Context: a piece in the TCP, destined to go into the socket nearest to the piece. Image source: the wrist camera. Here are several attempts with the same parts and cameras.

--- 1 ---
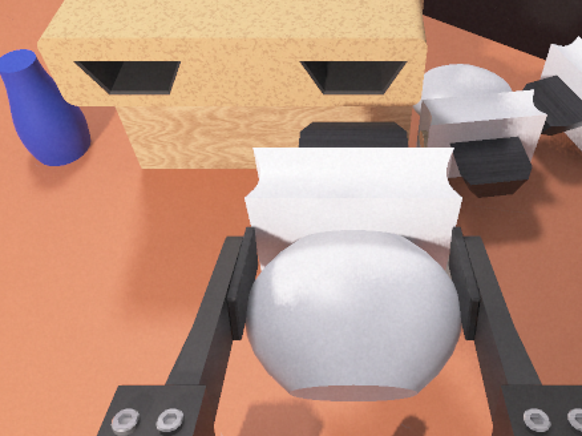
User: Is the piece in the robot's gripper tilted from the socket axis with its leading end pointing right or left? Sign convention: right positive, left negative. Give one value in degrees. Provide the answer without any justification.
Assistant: 0
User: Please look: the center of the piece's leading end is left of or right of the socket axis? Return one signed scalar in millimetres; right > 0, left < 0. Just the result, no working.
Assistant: 0.0
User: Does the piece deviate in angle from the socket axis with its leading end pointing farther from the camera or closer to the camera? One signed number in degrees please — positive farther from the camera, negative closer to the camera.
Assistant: 0
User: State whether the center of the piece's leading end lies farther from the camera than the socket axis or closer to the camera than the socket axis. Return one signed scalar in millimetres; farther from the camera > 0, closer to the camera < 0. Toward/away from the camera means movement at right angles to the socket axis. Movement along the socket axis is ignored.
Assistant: 0.0
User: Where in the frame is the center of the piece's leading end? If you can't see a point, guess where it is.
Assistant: (353, 132)
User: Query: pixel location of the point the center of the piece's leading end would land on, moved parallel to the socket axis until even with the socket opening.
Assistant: (353, 78)
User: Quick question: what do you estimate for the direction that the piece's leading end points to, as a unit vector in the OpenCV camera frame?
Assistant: [0.00, -0.73, 0.69]

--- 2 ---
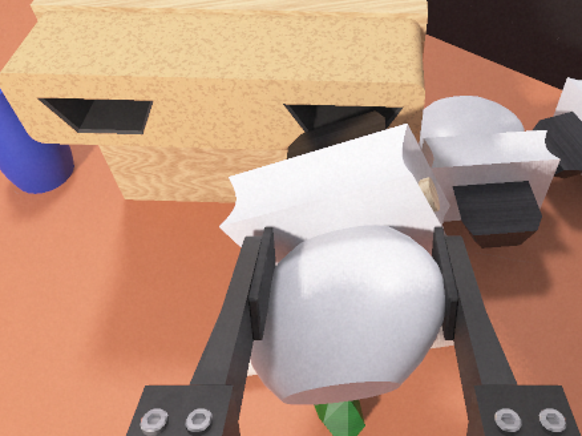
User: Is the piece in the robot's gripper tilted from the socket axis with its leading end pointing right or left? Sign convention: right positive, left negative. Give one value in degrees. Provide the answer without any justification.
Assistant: -2
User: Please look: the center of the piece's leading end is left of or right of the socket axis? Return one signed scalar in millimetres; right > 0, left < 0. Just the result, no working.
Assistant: 0.3
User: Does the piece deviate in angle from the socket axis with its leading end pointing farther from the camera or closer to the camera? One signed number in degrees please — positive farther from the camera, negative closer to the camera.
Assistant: 0
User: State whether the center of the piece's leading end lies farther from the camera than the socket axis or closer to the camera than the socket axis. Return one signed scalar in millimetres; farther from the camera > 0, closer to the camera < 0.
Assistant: 2.9
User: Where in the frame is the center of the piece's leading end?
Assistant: (343, 132)
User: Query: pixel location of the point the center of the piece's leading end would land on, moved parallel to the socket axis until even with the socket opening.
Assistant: (343, 129)
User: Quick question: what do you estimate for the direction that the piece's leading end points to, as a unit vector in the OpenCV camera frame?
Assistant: [0.00, -0.73, 0.69]

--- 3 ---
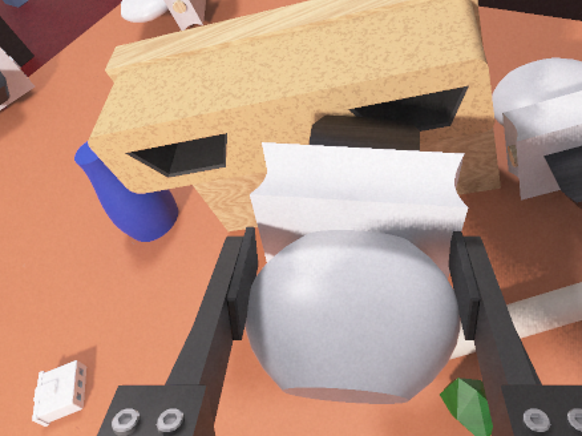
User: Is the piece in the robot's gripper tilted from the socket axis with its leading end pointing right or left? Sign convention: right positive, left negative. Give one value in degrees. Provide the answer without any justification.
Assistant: 4
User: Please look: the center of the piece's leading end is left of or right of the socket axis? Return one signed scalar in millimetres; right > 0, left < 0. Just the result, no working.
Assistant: -15.8
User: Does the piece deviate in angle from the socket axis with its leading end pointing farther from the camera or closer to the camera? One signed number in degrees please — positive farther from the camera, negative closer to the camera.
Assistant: -3
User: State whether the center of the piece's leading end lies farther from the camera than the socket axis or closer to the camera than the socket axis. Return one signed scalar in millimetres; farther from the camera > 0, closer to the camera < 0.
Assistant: 3.4
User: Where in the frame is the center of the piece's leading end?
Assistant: (366, 127)
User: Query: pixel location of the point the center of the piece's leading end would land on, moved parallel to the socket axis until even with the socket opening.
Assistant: (366, 125)
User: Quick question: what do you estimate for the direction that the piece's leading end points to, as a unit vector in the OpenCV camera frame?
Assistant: [0.07, -0.76, 0.64]

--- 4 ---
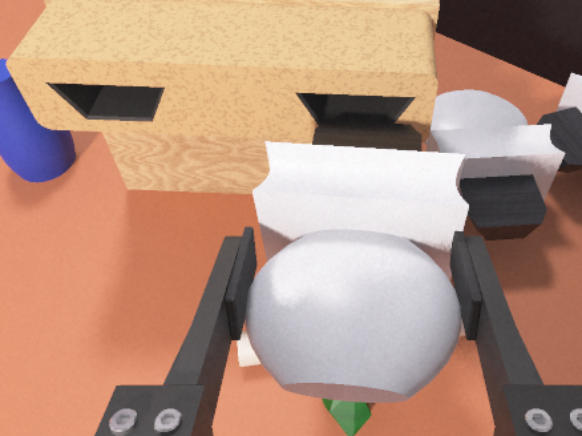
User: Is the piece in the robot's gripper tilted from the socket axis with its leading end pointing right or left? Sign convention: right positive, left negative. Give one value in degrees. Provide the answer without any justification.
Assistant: 3
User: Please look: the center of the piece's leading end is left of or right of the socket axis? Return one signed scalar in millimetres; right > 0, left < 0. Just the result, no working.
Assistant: 5.2
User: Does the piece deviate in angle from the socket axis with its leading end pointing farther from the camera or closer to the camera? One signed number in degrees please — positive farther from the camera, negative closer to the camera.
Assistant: 0
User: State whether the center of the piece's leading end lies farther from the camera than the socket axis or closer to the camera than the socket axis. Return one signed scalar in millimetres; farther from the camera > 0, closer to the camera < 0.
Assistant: 5.1
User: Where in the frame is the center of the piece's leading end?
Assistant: (368, 132)
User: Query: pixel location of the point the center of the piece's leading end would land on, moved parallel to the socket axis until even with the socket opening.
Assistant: (369, 124)
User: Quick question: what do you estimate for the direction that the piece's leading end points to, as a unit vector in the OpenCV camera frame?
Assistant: [0.09, -0.72, 0.68]

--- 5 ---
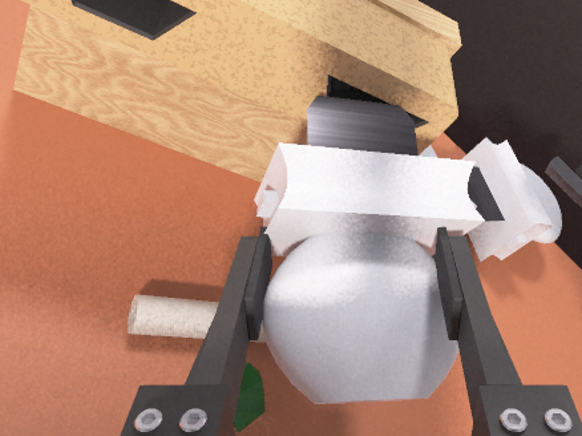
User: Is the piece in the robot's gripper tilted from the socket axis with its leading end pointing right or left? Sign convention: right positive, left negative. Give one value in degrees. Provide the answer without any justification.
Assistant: -5
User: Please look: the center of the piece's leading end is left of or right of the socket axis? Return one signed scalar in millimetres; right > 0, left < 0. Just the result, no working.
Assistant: -4.5
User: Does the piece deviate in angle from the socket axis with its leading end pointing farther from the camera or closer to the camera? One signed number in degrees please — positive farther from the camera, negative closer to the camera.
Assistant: -17
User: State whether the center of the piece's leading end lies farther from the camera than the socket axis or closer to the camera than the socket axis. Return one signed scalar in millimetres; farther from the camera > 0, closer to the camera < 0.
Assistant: -7.1
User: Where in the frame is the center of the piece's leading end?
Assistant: (354, 108)
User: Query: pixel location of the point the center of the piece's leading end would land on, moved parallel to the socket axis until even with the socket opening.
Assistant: (354, 99)
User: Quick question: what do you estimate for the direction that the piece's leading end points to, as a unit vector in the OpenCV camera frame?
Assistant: [-0.05, -0.89, 0.46]

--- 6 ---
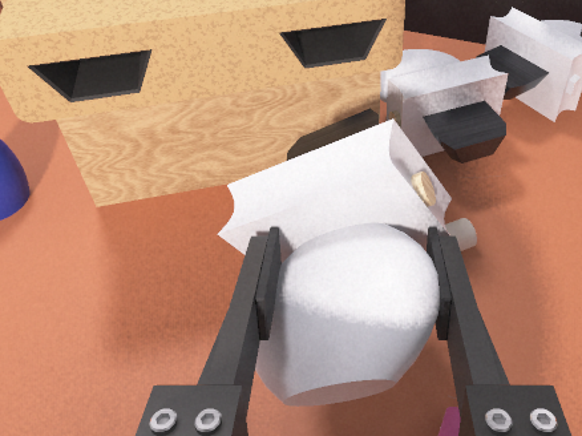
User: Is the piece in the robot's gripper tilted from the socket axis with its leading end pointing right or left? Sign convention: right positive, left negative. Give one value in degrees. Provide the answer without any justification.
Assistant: 15
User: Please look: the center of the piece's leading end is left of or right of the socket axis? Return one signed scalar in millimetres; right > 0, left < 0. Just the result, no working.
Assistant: -8.7
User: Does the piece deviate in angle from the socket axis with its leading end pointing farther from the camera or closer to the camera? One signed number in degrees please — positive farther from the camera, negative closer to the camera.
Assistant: -2
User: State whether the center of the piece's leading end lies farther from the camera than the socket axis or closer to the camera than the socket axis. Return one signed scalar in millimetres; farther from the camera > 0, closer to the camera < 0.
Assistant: 13.2
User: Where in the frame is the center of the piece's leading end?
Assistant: (342, 132)
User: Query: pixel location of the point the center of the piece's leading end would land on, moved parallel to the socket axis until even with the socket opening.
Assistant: (323, 80)
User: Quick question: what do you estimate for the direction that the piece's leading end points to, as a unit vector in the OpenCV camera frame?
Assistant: [0.00, -0.73, 0.69]

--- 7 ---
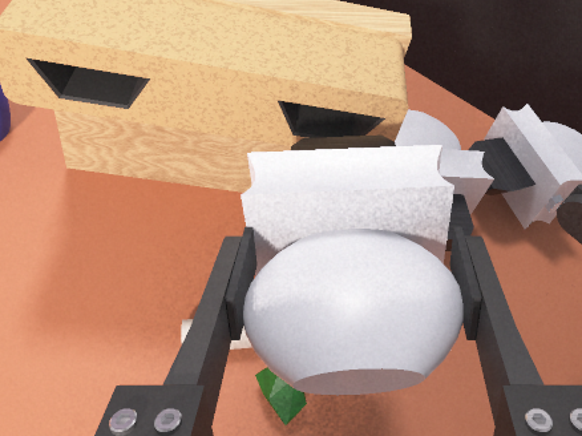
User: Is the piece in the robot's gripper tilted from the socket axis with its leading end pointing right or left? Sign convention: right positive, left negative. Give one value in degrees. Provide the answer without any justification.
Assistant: -3
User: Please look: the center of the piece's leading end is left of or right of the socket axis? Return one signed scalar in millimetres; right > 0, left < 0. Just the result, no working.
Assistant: 5.7
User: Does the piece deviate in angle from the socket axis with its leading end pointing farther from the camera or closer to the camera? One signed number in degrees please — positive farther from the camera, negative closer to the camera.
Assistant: 9
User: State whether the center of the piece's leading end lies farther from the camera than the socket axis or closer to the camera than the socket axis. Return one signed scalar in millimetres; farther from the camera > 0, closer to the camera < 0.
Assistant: -2.1
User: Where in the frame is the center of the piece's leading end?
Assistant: (342, 148)
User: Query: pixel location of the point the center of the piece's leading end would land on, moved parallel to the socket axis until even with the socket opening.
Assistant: (343, 121)
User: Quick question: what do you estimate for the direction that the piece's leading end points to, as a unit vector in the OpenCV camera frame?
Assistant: [-0.06, -0.61, 0.79]

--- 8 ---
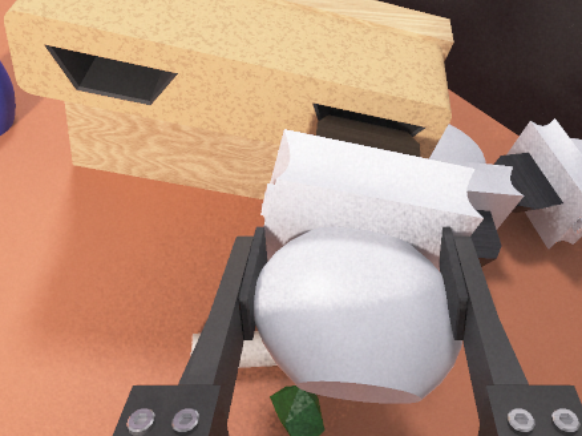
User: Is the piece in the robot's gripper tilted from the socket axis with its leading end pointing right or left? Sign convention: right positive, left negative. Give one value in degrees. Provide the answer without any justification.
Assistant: 0
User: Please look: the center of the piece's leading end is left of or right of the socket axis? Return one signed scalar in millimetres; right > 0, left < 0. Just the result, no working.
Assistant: 0.1
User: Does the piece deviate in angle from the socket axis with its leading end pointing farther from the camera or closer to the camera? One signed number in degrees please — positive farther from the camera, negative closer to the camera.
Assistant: 0
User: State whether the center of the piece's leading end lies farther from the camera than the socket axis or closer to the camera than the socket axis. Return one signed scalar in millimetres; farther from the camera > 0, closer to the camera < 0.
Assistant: -0.3
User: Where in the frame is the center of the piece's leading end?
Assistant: (363, 133)
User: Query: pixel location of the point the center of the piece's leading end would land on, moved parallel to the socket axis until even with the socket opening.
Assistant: (363, 131)
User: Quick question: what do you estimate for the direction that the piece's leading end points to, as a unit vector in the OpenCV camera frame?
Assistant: [0.02, -0.72, 0.70]
